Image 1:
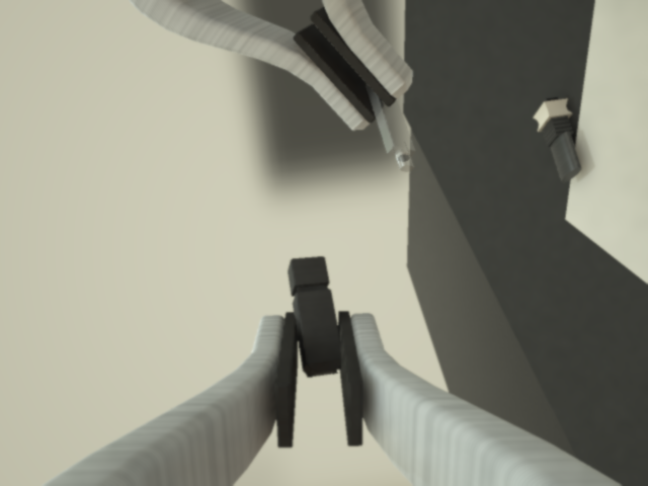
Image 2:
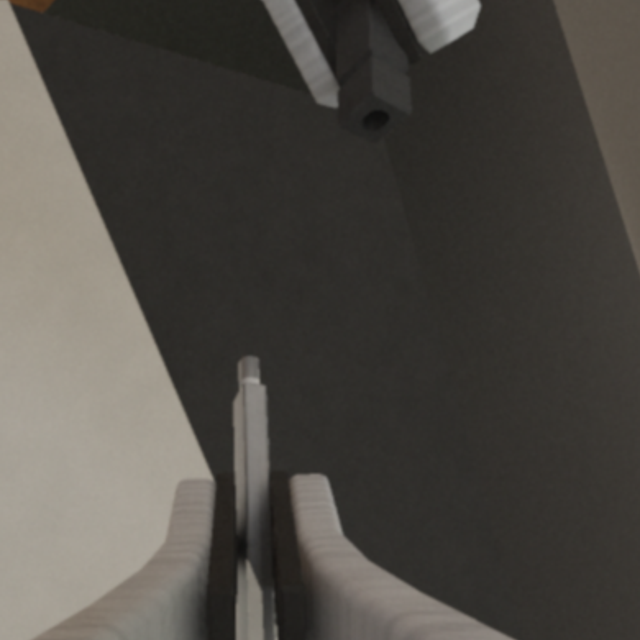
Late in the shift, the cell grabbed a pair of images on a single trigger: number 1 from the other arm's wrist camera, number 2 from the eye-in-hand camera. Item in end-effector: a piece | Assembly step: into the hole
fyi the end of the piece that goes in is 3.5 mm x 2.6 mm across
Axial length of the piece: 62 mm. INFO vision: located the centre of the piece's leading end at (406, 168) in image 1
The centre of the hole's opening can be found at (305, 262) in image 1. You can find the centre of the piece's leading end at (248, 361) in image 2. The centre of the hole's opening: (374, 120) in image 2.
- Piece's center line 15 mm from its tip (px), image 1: (391, 124)
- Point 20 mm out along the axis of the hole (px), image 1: (292, 185)
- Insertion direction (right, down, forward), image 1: [0.17, 0.89, -0.42]
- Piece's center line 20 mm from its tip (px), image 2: (252, 496)
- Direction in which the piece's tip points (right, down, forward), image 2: [-0.04, -0.91, 0.42]
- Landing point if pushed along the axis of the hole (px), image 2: (252, 230)
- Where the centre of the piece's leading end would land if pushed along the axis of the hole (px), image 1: (431, 251)
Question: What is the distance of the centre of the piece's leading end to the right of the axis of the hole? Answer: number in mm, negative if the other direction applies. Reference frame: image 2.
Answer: -17.5
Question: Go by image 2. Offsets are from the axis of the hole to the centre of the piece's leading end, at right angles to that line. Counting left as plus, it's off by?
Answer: 17.5 mm
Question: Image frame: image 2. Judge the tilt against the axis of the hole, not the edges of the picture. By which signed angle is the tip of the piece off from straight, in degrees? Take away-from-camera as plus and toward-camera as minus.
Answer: -2°
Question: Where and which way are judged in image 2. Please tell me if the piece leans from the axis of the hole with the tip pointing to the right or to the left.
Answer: Left
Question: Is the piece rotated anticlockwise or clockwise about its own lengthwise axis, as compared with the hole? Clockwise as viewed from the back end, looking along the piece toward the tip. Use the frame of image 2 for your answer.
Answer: Anticlockwise
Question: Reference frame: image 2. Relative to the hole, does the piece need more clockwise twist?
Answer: Yes.
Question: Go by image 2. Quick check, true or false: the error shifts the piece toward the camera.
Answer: False
